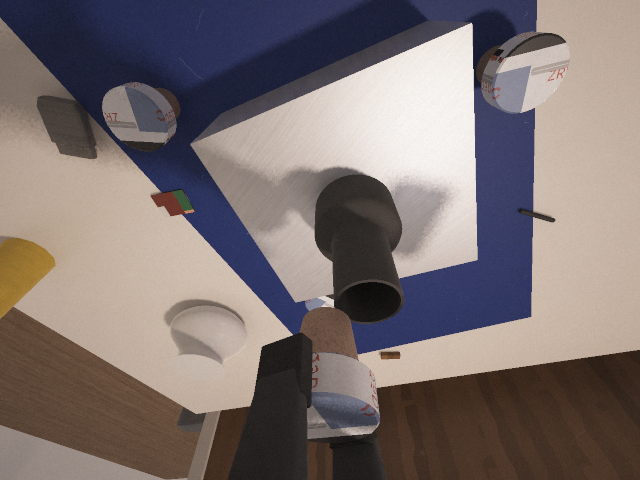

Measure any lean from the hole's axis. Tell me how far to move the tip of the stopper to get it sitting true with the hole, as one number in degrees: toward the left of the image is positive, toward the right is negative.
2°
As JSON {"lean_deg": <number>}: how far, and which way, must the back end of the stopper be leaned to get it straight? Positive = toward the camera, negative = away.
{"lean_deg": -4}
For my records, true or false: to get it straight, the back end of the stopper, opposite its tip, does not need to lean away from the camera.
False
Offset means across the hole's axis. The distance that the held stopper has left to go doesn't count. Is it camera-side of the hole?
No.
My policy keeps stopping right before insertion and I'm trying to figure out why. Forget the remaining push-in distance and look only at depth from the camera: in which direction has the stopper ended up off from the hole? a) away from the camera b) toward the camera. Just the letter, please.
a
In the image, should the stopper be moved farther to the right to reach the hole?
Yes
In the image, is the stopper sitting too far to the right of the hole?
No
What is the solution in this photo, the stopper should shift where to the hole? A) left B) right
B
